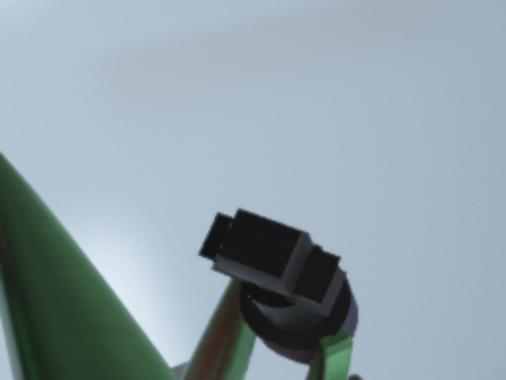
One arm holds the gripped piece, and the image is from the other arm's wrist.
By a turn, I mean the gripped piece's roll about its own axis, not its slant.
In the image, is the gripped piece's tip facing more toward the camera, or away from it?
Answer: Toward

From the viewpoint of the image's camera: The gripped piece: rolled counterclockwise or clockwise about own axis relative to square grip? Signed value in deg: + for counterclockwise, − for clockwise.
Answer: 30
